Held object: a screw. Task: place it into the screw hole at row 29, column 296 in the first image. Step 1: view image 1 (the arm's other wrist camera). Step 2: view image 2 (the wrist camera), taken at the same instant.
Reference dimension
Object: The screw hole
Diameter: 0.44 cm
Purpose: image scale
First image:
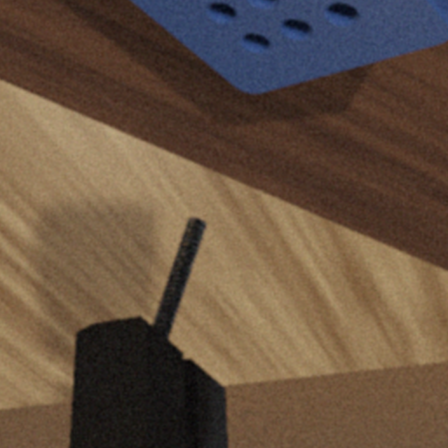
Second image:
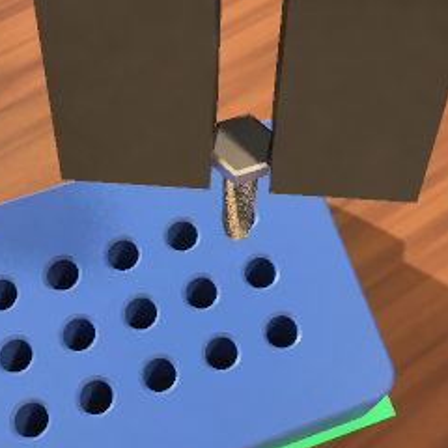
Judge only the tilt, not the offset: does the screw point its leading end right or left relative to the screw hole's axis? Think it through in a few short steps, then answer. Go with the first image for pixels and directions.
Leading end at (197, 221)
10 mm back along its center line: (175, 287)
If it were straight, that would be at (178, 287)
The difference has a component of 3.0 px left
At about 7.41 px/mm, that's 3.0 / 7.41 = 0.4 mm
Its back end leans asin(0.4 / 10) = 2° that way, so its leading end points right
=> Right

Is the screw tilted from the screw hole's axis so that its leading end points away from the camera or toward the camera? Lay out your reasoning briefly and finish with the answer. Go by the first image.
If it were straight, the screw would be seen about 68° from end-on
It's seen about 70° from end-on
Its back end leans 70 - 68 = 2° away from the camera, so its leading end points toward the camera
=> Toward
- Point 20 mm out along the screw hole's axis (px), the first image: (268, 136)
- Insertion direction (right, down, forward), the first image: [0.28, -0.86, 0.42]
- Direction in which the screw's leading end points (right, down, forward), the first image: [0.32, -0.86, 0.39]
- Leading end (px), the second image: (237, 226)
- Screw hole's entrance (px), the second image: (260, 271)
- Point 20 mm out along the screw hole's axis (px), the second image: (266, 226)
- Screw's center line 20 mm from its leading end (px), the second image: (241, 161)
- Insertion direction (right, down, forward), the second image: [-0.03, 0.43, 0.90]
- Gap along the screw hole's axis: 36.4 mm
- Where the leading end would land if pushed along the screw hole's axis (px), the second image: (233, 310)
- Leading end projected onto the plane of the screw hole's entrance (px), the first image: (257, 17)
